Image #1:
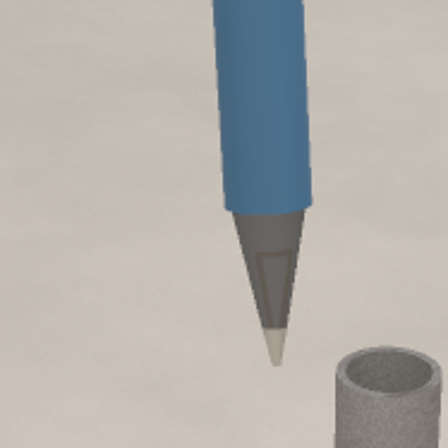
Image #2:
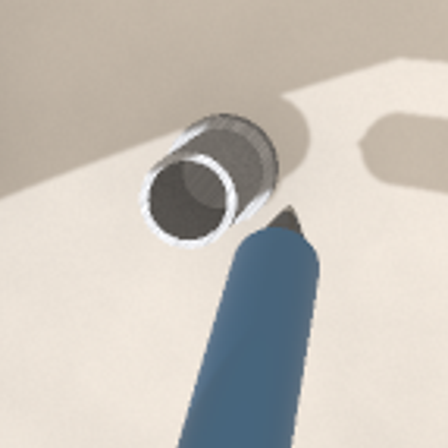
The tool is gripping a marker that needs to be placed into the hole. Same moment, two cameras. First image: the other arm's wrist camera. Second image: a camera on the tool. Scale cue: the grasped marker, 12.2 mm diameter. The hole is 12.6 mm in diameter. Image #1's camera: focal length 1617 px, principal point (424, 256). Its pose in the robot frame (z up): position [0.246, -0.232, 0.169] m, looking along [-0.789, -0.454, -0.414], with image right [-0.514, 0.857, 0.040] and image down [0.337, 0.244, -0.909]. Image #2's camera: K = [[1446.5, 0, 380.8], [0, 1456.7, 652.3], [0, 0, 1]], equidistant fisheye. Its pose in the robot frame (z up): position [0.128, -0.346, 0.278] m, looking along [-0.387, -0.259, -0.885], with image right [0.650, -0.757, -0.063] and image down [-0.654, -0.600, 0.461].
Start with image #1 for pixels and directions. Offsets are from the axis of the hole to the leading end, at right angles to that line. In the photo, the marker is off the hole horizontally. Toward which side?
The left side
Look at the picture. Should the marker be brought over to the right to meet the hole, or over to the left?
right
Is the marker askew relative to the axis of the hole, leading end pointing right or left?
right
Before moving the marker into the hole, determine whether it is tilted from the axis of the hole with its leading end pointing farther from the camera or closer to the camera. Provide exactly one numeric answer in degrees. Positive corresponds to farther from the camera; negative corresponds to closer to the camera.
-10.2
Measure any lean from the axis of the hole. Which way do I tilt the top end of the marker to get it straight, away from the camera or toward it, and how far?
Toward the camera, 10.2 degrees
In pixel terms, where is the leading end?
(276, 365)
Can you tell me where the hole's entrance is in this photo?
(389, 371)
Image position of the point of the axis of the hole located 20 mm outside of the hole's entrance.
(393, 244)
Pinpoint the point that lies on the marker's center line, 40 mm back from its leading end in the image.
(262, 85)
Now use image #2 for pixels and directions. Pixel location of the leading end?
(289, 208)
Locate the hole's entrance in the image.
(187, 200)
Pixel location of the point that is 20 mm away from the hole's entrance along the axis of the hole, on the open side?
(161, 224)
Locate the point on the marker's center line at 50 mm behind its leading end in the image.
(256, 353)
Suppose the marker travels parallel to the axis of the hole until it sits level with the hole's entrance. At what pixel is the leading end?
(290, 207)
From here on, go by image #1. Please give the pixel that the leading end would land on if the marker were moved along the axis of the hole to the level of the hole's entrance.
(276, 372)
